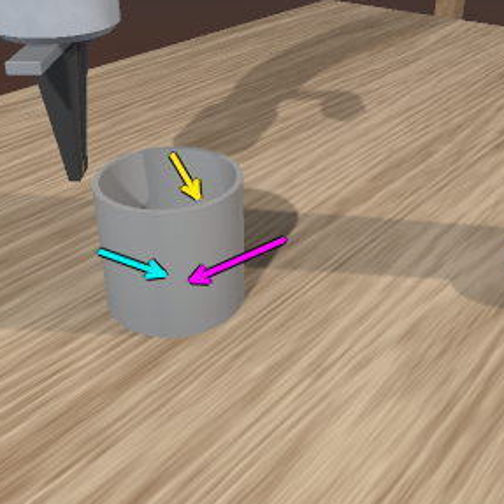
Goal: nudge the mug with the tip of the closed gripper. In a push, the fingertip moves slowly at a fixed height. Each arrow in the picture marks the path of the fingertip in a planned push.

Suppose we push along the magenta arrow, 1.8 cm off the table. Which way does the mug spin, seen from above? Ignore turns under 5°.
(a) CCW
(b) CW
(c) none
b

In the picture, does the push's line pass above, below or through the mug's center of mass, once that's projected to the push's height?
Below it

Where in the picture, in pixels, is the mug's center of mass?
(169, 242)

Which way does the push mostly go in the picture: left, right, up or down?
left

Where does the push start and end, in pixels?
From (283, 240) to (192, 280)
